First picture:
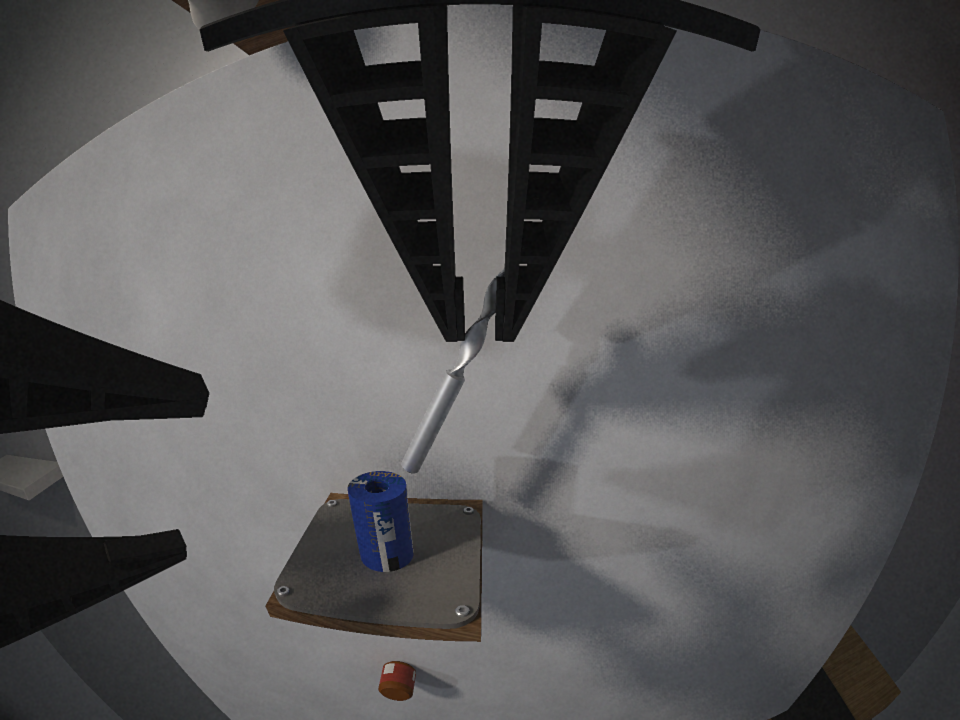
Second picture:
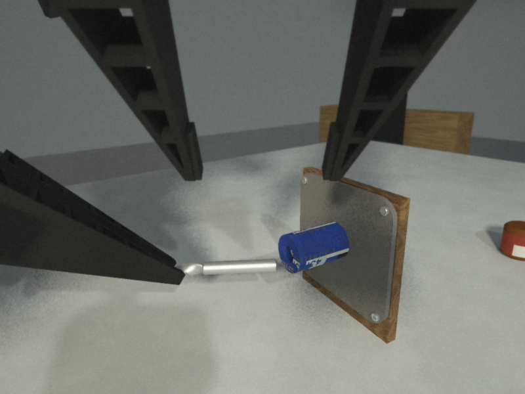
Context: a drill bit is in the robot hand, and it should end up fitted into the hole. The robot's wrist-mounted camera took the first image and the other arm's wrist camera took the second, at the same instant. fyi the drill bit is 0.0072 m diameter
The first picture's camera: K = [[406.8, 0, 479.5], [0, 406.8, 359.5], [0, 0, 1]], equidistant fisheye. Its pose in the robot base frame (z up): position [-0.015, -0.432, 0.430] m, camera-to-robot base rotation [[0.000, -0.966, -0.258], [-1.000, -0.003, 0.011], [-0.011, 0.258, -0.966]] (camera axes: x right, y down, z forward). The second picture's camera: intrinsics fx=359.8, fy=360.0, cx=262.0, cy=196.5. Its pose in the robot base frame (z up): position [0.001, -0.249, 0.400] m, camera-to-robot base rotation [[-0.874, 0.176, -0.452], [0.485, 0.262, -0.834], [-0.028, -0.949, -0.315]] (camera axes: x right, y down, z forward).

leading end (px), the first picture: (409, 468)
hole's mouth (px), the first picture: (376, 485)
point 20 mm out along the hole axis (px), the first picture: (370, 435)
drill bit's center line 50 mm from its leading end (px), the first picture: (467, 351)
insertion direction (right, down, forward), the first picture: [0.00, 0.97, 0.26]
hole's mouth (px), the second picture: (288, 254)
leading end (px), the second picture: (276, 265)
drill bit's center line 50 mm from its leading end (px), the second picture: (187, 268)
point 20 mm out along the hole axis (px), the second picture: (255, 263)
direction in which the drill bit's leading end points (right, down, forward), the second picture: [1.00, -0.04, 0.04]
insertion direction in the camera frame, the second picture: [0.87, -0.18, 0.45]
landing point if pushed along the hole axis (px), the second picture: (278, 264)
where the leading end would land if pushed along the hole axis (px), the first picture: (409, 471)

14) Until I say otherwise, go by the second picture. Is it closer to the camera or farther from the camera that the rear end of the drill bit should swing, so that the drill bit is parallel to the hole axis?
closer

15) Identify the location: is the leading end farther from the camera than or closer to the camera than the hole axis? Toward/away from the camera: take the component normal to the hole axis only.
farther

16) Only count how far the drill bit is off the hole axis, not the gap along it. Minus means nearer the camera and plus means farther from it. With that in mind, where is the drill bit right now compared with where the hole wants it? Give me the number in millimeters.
+14 mm

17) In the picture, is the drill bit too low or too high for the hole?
It's too low in the picture.

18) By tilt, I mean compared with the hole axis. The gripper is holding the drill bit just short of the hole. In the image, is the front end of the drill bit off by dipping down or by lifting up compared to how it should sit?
down
